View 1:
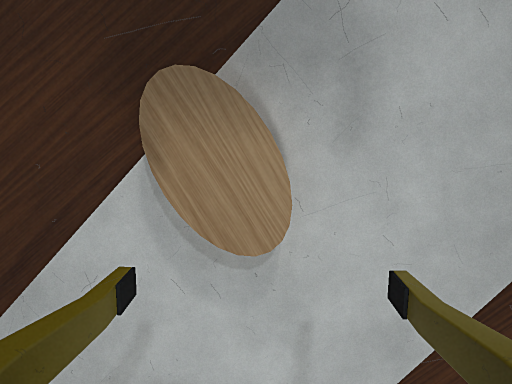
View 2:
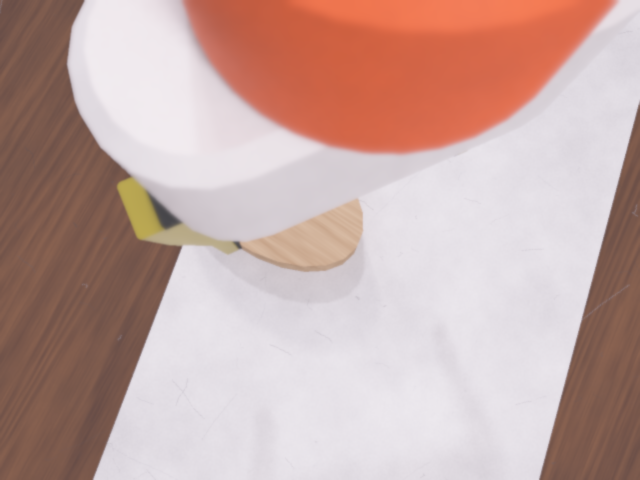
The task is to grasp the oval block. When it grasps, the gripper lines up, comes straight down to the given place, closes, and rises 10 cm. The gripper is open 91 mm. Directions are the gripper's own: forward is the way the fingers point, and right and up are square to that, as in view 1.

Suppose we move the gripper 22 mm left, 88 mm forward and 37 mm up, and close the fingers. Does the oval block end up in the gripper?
Yes.

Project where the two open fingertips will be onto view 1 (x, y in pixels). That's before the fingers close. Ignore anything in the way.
(143, 157) and (304, 159)

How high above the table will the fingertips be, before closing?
11 mm
